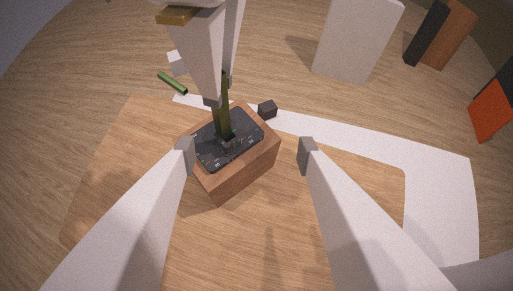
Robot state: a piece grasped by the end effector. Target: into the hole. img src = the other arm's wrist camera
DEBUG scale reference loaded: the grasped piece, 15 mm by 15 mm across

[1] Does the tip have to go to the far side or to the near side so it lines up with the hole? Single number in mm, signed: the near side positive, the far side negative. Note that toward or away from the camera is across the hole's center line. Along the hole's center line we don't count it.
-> 1.8

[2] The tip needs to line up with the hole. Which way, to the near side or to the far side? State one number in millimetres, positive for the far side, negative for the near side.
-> -1.8

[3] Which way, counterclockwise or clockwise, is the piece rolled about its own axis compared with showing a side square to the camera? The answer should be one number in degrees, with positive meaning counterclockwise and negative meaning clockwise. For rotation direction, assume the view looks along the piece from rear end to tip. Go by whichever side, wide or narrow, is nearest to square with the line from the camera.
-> 34

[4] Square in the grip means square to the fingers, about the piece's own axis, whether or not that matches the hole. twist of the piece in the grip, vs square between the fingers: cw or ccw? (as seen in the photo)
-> cw

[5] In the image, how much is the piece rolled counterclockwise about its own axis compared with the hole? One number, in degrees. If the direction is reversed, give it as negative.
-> 6

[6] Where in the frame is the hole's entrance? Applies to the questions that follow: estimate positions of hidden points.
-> x=227, y=135

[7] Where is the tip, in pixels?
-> x=223, y=132

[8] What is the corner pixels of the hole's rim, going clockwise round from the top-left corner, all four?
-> x=219, y=134, x=229, y=127, x=236, y=136, x=226, y=142

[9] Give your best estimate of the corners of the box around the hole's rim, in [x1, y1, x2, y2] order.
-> [219, 127, 236, 142]

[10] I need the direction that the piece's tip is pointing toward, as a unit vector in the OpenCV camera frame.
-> [-0.05, 0.46, 0.89]

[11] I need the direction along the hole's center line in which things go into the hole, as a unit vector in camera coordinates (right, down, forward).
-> [-0.05, 0.46, 0.89]

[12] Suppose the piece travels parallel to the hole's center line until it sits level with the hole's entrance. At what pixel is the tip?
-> x=224, y=134

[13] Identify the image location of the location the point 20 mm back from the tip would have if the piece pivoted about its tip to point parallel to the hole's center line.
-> x=222, y=124

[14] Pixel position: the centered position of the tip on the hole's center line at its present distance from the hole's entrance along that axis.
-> x=227, y=133
